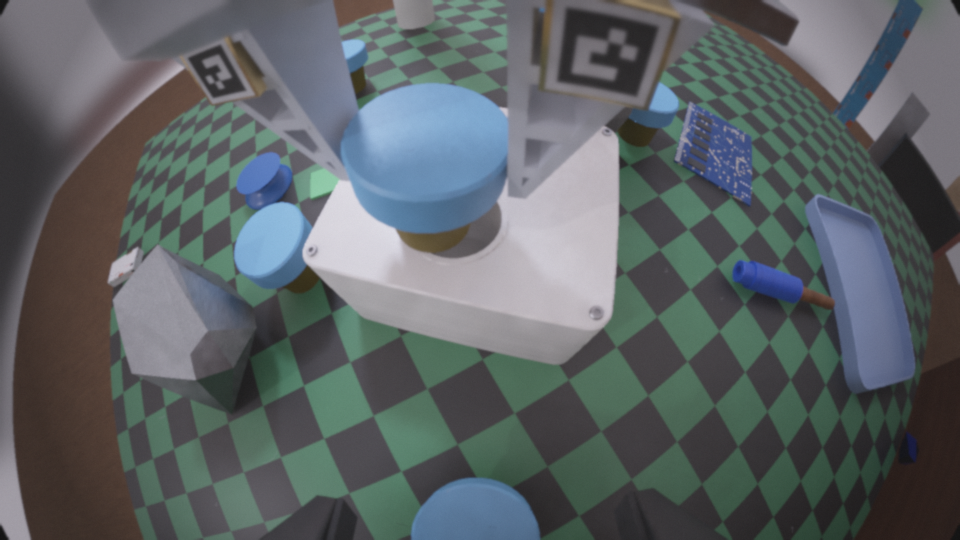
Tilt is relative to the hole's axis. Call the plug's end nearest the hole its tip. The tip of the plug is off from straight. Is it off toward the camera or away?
away

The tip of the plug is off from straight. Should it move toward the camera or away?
toward

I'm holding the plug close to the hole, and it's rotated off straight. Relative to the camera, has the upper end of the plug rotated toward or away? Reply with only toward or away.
toward

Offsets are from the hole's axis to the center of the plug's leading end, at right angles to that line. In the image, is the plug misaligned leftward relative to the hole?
Yes

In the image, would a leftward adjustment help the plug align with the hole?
No

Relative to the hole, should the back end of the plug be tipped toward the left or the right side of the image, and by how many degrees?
Toward the left side, 6 degrees

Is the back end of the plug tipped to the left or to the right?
right
